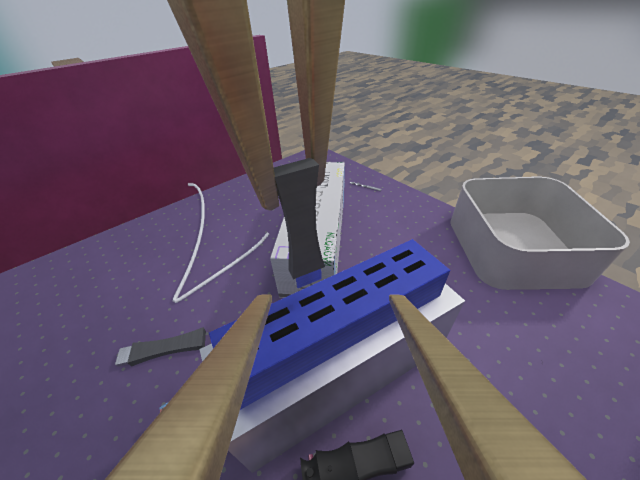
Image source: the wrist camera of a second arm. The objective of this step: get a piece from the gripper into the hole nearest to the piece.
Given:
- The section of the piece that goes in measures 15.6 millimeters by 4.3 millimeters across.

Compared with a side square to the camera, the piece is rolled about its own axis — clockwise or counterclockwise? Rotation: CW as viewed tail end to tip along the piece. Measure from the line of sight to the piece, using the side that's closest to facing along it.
Counterclockwise
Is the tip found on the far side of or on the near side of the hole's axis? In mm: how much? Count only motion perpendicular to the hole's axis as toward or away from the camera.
Far side, 2.4 mm
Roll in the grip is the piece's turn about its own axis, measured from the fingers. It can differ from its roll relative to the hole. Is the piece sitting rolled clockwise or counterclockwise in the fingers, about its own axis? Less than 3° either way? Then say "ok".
Clockwise
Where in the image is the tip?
[308, 281]
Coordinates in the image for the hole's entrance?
[311, 298]
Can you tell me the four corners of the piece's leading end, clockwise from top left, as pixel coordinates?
[295, 283], [318, 274], [321, 279], [298, 288]
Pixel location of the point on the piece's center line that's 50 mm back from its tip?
[299, 213]
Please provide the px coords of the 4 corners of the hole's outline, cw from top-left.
[298, 301], [321, 290], [325, 296], [301, 307]
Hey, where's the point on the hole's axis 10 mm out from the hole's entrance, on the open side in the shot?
[310, 288]
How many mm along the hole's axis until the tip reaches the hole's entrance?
14.1 mm
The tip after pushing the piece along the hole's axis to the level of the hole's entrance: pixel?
[310, 295]
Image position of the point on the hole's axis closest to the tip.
[310, 284]
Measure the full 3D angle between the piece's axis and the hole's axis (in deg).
1.1°
